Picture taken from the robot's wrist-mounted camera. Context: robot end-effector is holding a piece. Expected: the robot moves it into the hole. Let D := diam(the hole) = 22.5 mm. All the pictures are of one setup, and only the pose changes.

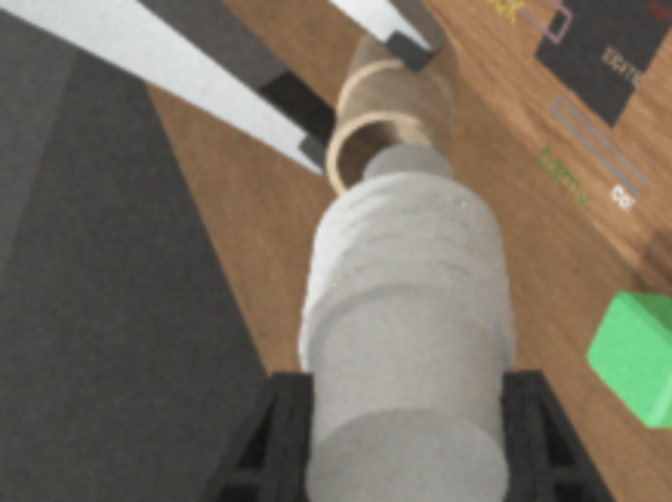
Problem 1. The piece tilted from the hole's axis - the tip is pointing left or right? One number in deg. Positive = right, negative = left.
-4
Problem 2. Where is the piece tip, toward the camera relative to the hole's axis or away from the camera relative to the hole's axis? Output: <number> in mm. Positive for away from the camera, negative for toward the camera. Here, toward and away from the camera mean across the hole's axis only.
-1.3

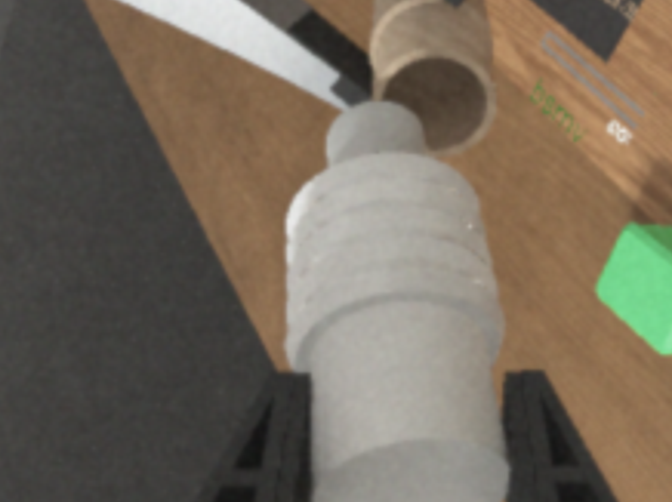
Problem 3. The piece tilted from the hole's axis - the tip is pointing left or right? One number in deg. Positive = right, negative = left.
-6
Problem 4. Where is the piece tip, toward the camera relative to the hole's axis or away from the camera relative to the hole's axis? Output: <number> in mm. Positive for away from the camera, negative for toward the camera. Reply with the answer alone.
3.1

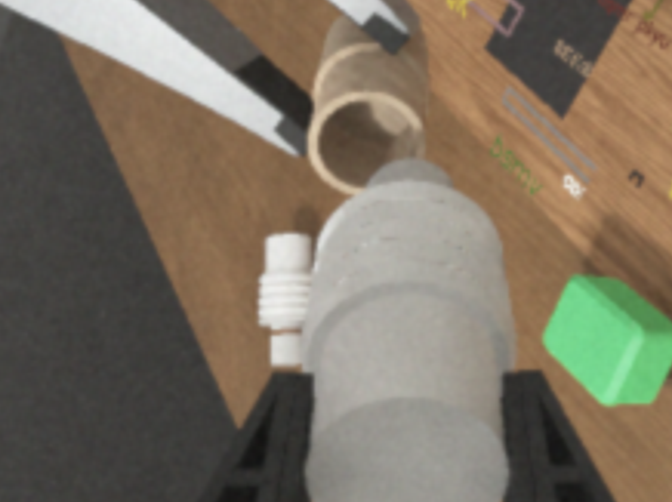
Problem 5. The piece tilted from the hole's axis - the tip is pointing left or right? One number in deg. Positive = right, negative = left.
0
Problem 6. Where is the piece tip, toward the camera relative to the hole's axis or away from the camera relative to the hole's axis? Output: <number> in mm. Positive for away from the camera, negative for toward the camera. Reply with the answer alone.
5.3

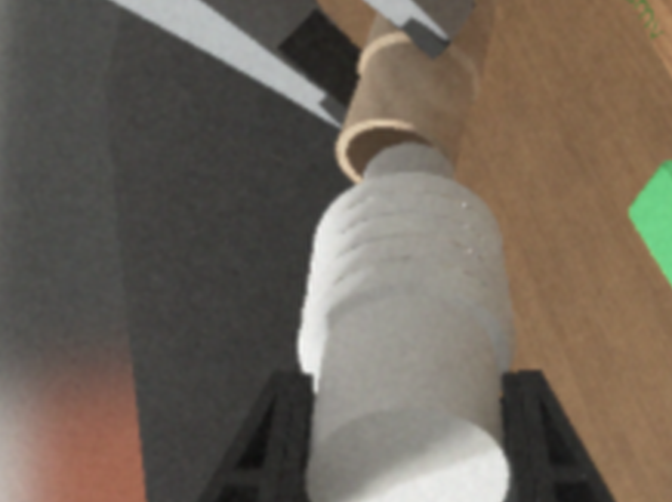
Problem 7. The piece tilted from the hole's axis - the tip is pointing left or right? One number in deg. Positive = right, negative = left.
-8
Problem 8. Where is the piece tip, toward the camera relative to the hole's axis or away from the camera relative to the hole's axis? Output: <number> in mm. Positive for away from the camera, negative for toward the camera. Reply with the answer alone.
-2.2

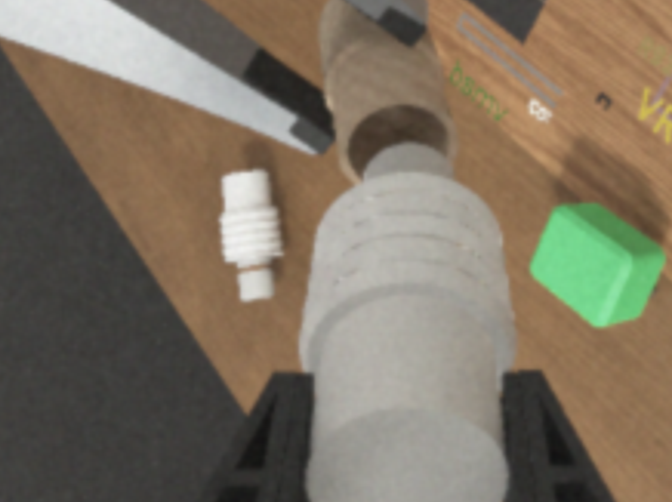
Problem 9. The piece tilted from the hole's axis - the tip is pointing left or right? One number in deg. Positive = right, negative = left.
7
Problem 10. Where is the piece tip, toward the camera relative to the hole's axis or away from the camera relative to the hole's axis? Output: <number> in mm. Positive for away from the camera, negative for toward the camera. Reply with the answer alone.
2.9
